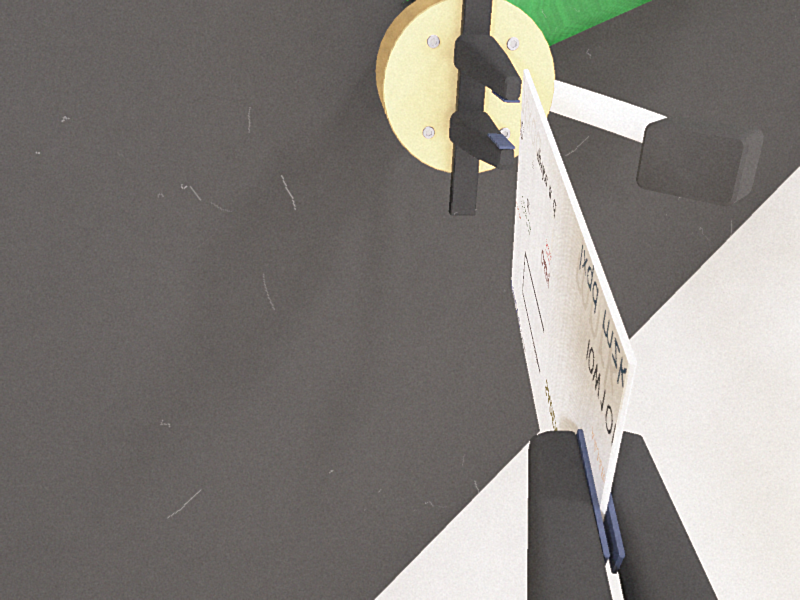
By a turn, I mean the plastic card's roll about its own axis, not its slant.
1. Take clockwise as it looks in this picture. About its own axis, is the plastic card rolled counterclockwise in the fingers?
Yes
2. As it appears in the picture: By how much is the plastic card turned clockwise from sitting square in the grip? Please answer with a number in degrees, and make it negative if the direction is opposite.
-3
